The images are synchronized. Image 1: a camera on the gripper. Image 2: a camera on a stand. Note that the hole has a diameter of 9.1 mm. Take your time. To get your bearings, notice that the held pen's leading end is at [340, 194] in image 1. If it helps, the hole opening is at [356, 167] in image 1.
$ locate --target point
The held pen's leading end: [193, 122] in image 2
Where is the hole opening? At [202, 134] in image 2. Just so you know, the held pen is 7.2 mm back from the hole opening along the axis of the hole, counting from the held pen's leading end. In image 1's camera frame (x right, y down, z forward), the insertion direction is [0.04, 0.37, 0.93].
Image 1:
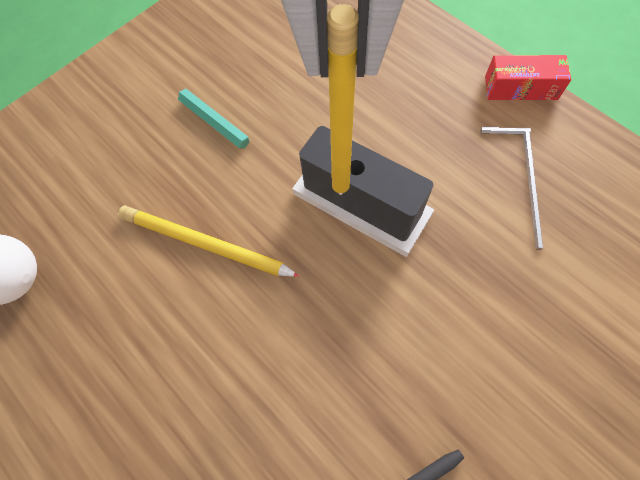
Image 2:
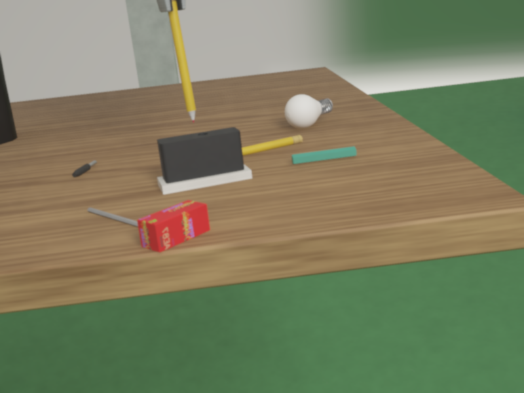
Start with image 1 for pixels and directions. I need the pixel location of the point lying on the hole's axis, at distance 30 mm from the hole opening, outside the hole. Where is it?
[357, 134]

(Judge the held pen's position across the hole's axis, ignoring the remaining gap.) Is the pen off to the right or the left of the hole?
It's off to the left.

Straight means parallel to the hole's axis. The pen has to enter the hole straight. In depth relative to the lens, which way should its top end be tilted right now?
Away from the lens

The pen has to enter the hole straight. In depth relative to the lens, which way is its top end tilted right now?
Toward the lens

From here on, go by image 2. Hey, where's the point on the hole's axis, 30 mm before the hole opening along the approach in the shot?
[198, 99]

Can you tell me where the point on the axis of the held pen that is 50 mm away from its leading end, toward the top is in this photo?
[183, 66]

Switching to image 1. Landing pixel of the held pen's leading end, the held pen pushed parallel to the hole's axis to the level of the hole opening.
[340, 200]

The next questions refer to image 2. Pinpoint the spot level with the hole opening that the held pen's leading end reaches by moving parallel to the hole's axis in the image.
[194, 130]

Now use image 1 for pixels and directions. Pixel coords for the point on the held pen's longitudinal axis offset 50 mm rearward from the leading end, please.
[341, 143]

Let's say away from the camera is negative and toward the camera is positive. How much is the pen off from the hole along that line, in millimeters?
+19.4 mm

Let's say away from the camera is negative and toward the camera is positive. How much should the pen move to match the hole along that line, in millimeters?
-19.4 mm
